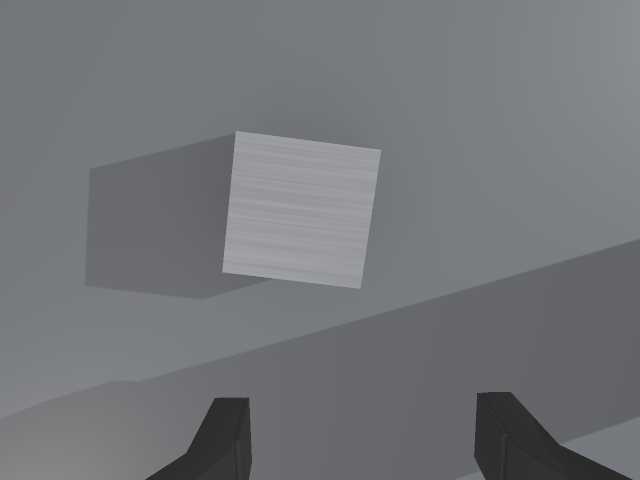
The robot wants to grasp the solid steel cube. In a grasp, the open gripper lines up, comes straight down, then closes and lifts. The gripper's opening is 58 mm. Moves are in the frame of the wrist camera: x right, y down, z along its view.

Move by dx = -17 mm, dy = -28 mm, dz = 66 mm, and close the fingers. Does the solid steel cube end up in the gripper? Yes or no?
No

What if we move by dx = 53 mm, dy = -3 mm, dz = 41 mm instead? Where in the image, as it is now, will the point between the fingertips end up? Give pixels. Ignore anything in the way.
[513, 375]

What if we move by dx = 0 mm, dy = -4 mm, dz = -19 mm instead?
[370, 440]
